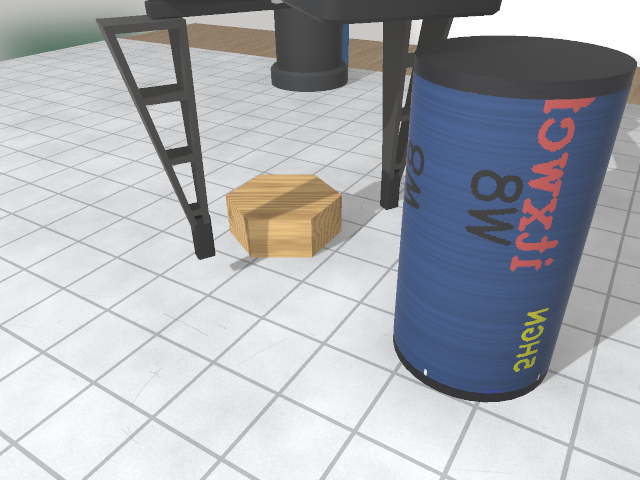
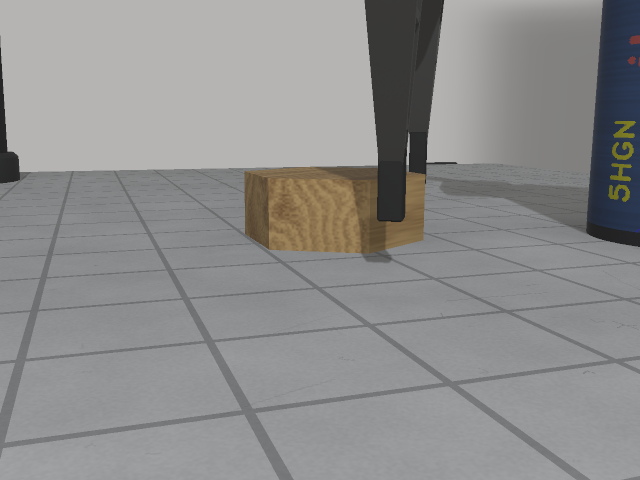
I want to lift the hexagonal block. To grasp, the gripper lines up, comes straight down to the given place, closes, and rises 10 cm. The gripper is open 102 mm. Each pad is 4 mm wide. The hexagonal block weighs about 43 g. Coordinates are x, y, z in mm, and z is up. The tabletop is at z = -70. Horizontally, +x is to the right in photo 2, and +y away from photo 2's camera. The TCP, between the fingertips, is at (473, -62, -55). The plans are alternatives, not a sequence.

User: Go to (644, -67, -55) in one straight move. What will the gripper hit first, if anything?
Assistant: Nothing

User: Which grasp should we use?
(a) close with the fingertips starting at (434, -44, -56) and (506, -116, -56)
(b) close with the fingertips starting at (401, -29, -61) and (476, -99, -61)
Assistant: (b)

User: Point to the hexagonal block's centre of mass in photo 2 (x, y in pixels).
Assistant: (332, 205)

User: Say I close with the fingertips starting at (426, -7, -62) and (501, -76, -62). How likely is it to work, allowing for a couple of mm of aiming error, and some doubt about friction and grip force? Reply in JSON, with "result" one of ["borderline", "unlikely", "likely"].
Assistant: {"result": "borderline"}

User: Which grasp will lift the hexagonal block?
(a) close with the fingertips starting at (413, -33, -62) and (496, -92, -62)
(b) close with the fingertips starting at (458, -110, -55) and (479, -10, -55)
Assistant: (a)

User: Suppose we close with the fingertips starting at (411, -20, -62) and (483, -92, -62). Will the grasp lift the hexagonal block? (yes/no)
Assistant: yes

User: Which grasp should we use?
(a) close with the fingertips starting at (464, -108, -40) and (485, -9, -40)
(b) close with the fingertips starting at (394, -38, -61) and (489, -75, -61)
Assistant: (b)

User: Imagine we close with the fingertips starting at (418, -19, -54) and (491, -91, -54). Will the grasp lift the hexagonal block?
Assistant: Yes

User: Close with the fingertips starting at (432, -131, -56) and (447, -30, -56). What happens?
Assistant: A finger hits the hexagonal block on the way in.

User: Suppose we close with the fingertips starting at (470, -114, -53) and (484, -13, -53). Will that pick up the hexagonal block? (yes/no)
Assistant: no
